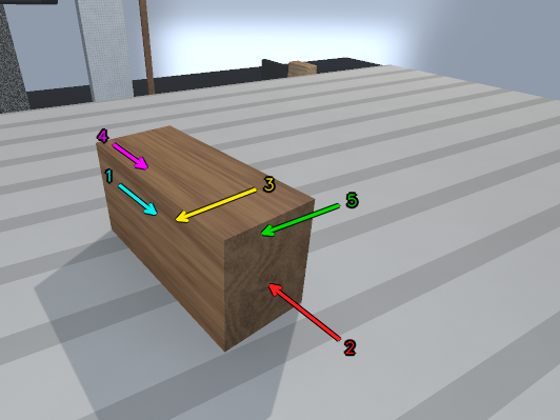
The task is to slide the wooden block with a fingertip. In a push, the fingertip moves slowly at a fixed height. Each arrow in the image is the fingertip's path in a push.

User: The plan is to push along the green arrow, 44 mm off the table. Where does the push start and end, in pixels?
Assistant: From (338, 205) to (263, 233)

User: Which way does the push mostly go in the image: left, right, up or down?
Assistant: left

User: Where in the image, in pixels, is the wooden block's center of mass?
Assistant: (192, 217)

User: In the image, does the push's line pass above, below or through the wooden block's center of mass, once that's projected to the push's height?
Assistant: Below it

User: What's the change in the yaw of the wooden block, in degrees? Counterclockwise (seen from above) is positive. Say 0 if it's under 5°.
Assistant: -16
